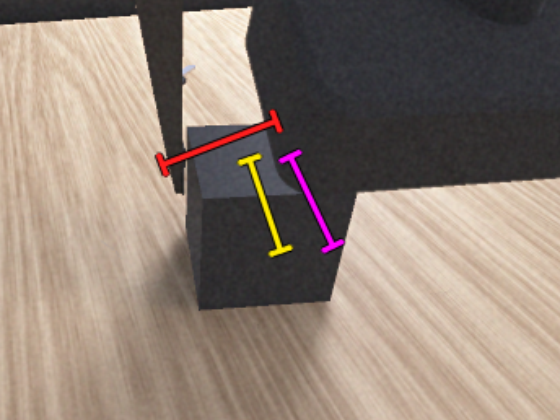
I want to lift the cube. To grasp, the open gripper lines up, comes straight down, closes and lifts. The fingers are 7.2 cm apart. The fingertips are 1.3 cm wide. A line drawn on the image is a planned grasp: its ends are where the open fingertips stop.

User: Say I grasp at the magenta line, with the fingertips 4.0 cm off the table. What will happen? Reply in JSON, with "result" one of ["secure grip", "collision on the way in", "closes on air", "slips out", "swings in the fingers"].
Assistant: {"result": "secure grip"}
